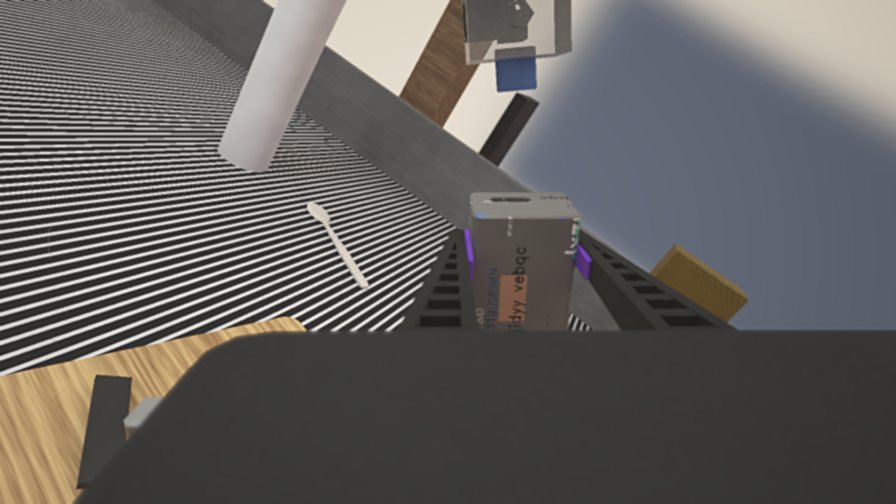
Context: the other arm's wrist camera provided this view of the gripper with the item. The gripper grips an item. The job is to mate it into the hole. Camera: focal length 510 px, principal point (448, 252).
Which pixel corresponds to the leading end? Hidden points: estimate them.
(516, 90)
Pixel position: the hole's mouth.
(510, 199)
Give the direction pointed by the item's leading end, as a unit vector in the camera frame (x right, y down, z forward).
[0.09, 0.95, 0.30]
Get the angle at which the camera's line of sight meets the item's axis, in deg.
89
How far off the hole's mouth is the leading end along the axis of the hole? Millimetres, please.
30.3 mm
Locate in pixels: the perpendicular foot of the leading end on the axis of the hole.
(516, 95)
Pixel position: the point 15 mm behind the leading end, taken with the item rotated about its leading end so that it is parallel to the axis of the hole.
(519, 36)
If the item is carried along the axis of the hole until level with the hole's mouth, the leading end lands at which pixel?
(511, 188)
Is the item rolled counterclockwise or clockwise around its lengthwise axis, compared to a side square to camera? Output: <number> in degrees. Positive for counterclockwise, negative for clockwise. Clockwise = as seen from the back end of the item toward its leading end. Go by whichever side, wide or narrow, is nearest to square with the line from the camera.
8
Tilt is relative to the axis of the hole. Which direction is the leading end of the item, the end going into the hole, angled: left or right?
right
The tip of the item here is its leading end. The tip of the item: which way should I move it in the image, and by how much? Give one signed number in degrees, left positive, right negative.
6°
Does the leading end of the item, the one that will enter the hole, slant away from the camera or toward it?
toward
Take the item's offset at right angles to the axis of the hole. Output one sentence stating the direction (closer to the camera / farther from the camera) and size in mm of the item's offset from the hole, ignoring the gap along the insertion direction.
The item is 12.0 mm farther from the camera.
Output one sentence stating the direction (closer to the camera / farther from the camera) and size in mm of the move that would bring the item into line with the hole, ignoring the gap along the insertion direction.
Move it 12.0 mm closer to the camera.
